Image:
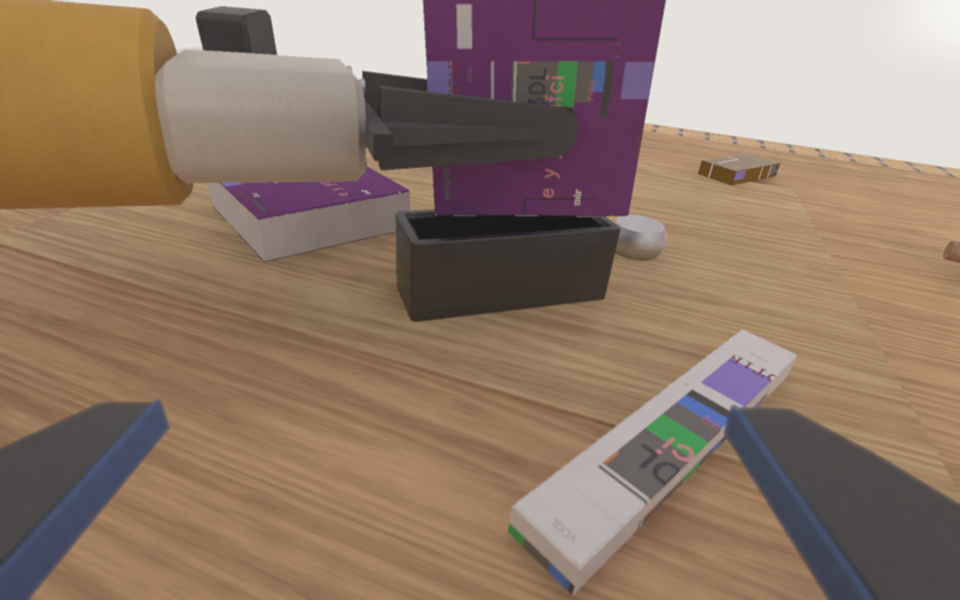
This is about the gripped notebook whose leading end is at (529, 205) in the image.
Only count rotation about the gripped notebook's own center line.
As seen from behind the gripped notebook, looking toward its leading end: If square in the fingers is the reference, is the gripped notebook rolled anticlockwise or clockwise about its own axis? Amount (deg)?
Clockwise, 20°
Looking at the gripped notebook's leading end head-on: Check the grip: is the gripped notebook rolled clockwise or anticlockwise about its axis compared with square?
Anticlockwise
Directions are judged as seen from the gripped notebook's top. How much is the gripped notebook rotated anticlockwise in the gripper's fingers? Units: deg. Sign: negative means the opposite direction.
-20
